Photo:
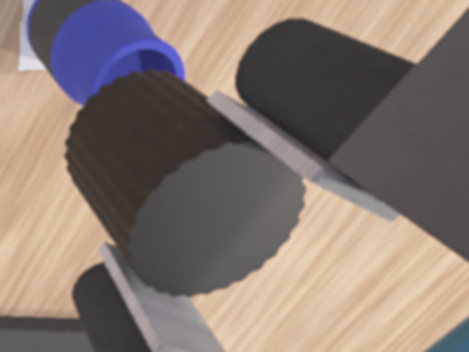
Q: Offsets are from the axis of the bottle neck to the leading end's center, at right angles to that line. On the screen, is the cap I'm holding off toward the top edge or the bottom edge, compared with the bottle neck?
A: bottom

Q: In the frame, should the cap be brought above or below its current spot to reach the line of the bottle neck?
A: Above

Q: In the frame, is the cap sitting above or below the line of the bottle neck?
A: Below

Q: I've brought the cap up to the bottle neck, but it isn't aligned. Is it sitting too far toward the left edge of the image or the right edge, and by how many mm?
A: The left edge, 5.8 mm

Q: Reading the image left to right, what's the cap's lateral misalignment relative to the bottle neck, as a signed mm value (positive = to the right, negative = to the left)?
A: -5.8 mm

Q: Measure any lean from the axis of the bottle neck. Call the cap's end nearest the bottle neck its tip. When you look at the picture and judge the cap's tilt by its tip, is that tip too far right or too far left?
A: The tip is too far left.

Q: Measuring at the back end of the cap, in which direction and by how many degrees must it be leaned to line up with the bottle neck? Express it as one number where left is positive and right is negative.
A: +2°
